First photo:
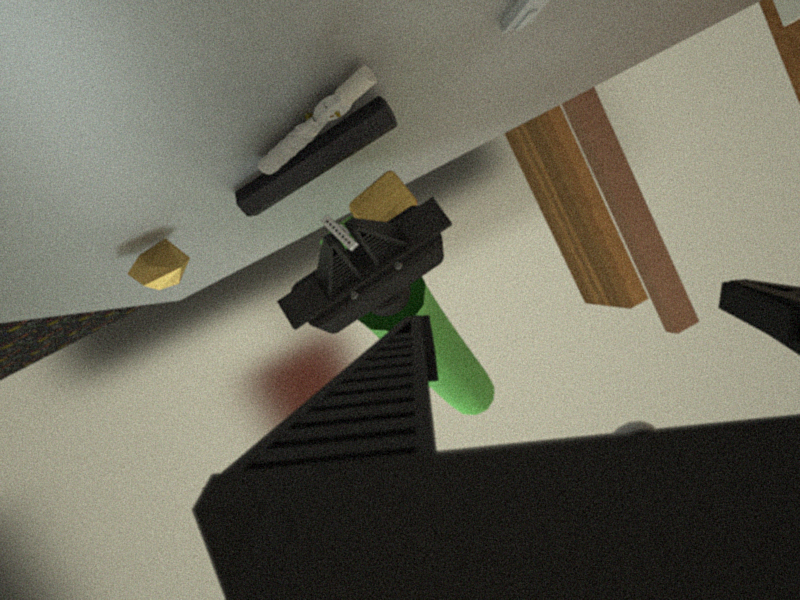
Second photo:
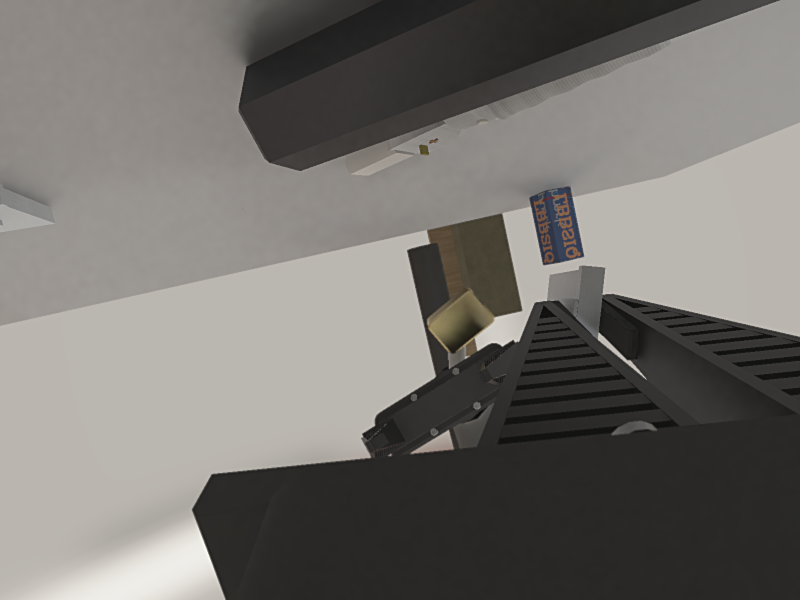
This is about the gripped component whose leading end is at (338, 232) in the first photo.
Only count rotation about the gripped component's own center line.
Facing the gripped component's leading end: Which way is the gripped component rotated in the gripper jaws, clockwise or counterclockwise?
Counterclockwise
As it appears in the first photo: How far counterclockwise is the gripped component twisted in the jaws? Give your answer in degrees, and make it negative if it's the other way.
12
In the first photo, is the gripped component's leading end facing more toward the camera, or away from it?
Toward
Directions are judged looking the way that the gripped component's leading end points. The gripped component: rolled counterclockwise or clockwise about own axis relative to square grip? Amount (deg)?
Clockwise, 12°
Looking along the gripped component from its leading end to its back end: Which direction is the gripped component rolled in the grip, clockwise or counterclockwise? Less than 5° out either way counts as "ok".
Counterclockwise
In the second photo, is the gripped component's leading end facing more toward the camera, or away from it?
Away
